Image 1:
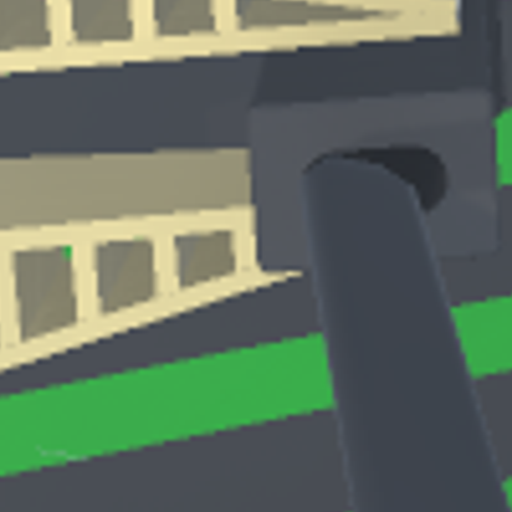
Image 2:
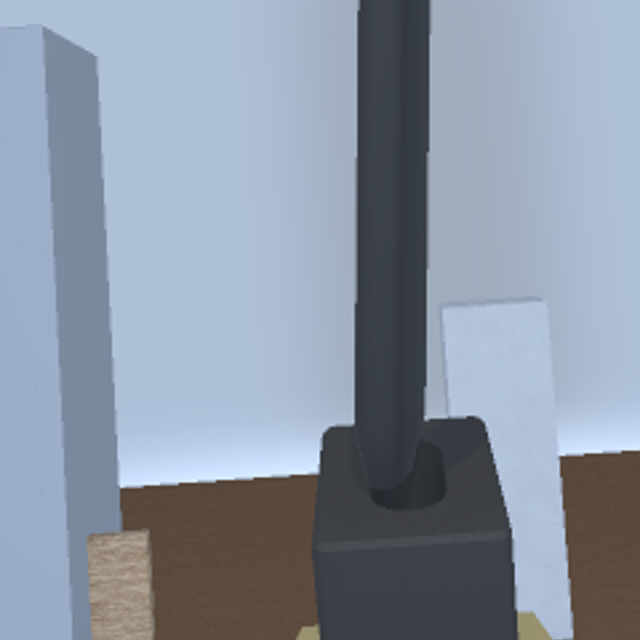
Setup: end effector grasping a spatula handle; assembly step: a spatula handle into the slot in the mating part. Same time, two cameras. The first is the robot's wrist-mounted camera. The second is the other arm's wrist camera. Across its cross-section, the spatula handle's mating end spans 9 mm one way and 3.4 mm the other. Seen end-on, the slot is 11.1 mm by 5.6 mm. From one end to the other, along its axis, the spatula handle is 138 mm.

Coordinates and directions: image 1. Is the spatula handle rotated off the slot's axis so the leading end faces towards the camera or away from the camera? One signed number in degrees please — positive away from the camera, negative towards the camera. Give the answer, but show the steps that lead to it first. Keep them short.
If it were straight, the spatula handle would be seen about 20° from end-on
It's seen about 24° from end-on
Its rear end leans 24 - 20 = 4° away from the camera, so its leading end points towards the camera
So: -4
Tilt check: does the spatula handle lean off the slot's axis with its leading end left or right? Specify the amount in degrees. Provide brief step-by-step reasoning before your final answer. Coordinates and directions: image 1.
Leading end at (353, 172)
30 mm back along its center line: (399, 369)
If it were straight, that would be at (335, 338)
The difference has a component of 66.4 px right
At about 16.26 px/mm, that's 66.4 / 16.26 = 4.1 mm
Its rear end leans asin(4.1 / 30) = 8° that way, so its leading end points left
So: Left, 8°
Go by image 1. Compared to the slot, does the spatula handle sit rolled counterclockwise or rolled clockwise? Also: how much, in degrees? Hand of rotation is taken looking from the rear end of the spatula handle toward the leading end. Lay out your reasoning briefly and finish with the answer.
Across its leading end, its midline runs from (319, 166) to (387, 178)
Matched to the slot, that would run from (318, 177) to (388, 168)
So it's rolled about 19° clockwise
So: Clockwise, 19°
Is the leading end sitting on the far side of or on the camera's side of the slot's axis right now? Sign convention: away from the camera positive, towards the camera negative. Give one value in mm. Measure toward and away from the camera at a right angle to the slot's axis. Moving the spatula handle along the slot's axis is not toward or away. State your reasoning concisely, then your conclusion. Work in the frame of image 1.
Image 1: leading end at (353, 172), slot at (375, 183)
Image 2: leading end at (390, 476), slot at (406, 472)
Let g be the gap along the axis, d the offset away from image 1's camera, and s the offset to the right in image 1
s ≈ -1.7 mm
In image 1 it looks -0.7 mm out along the axis: 0.34 g + 0.94 d + 0.01 s = -0.7
In image 2 it looks -0.2 mm out along the axis: 0.89 g - 0.07 d + 0.44 s = -0.2
Solving: g = 0.5 mm, d = -0.9 mm
So: -0.9
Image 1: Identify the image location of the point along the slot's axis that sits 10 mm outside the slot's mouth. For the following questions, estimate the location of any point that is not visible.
(371, 232)
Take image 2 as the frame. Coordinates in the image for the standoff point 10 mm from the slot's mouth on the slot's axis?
(397, 343)
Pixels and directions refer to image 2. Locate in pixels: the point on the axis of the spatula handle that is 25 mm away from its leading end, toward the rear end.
(394, 130)
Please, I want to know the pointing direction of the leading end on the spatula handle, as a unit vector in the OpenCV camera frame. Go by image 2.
[-0.01, 1.00, 0.03]
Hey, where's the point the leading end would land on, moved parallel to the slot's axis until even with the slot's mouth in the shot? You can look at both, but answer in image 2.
(391, 483)
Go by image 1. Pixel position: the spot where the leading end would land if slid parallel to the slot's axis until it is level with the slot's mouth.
(353, 170)
